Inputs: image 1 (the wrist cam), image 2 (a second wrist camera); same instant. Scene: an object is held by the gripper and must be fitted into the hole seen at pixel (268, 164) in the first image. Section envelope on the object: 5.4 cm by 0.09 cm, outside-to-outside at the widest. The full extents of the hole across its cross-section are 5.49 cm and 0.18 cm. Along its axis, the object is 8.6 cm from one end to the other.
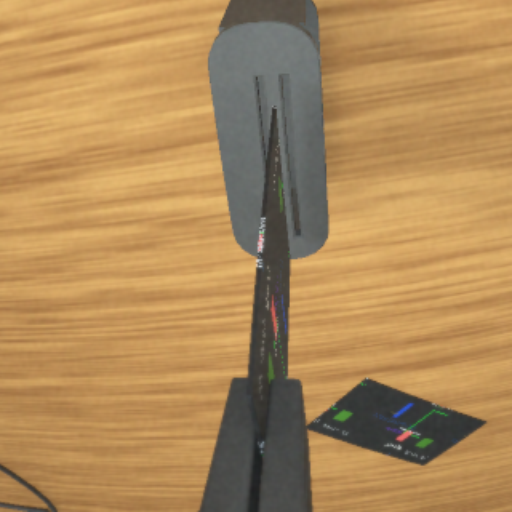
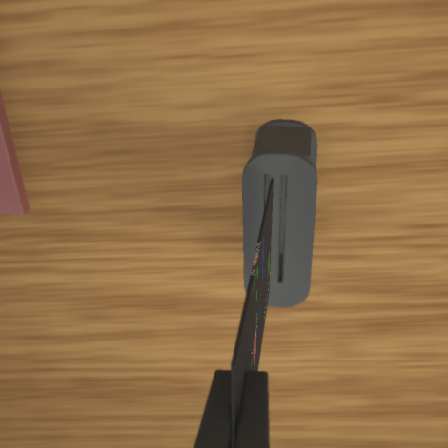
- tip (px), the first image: (282, 189)
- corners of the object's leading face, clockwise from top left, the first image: (273, 110), (276, 110), (290, 255), (287, 255)
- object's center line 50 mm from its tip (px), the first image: (274, 327)
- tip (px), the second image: (270, 237)
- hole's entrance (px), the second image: (281, 232)
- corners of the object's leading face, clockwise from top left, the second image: (271, 180), (273, 180), (269, 288), (267, 288)
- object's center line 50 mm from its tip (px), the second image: (254, 331)
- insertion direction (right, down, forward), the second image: [0.03, -0.45, 0.89]
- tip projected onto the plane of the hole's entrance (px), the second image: (272, 225)
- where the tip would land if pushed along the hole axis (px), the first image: (283, 173)

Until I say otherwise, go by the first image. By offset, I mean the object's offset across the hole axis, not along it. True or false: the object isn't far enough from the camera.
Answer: False

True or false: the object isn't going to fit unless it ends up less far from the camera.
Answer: True

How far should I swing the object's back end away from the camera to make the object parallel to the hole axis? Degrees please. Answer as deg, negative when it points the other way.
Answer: -3.0

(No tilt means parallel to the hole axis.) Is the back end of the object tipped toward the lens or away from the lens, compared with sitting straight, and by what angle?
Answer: Away from the lens, 3.0°

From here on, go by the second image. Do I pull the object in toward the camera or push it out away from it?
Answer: Push it out away from the camera, 3 mm.

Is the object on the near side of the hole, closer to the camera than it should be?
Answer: Yes
